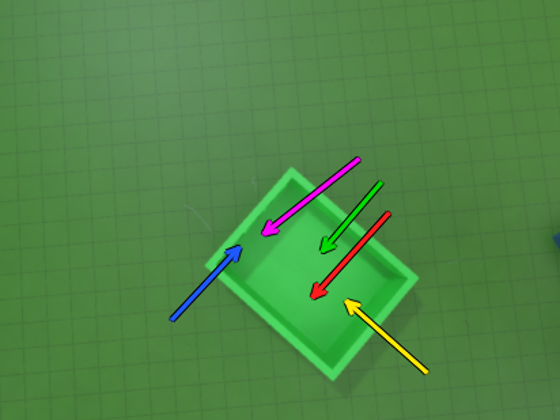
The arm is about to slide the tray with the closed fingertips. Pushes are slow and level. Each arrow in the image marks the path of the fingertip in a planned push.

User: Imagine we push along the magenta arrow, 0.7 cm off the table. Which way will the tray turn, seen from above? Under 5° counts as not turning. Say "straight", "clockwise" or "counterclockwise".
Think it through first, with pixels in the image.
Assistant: The push goes from (358, 159) to (264, 233).
In the image, it goes mostly left.
The center of mass is at (308, 268).
The push's line passes above the center of mass.
Pushing left, above the center of mass, turns it counterclockwise.
Answer: counterclockwise
